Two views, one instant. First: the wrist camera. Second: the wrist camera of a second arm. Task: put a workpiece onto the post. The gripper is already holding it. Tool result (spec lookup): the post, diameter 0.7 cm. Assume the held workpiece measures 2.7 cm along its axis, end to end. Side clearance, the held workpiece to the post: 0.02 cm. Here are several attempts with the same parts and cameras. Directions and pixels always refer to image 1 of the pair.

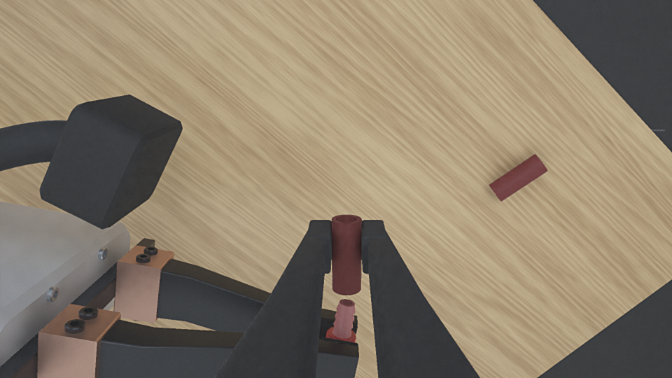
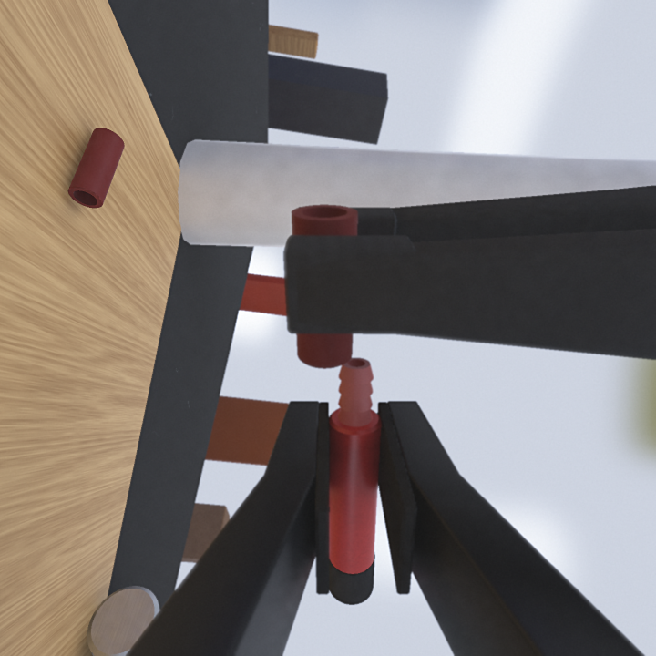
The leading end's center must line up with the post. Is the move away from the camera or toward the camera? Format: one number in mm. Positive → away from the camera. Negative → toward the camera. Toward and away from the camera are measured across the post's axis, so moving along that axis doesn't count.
-6.1
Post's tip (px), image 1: [347, 302]
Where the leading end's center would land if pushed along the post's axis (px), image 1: [345, 294]
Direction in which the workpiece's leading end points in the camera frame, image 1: [0.01, 0.97, 0.26]

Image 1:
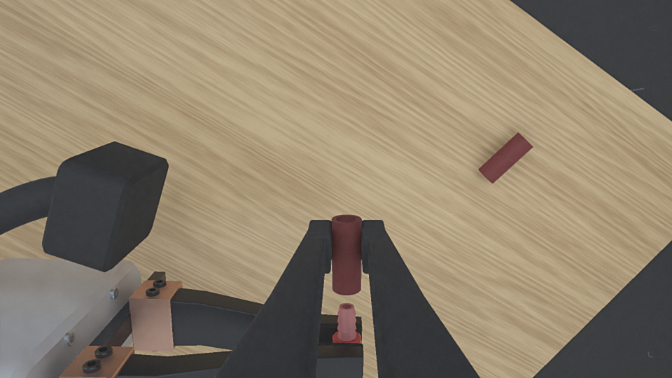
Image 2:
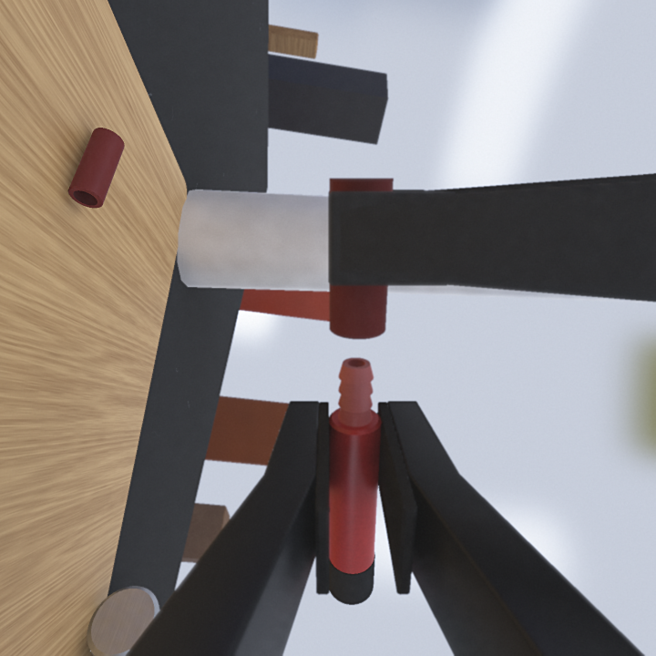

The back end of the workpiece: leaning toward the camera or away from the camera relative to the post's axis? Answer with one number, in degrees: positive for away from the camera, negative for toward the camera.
0.0

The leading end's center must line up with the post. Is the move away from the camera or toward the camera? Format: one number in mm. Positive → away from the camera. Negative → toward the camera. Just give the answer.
0.0
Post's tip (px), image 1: [346, 306]
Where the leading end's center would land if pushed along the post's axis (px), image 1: [346, 306]
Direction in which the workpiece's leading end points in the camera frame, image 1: [0.01, 0.97, 0.26]
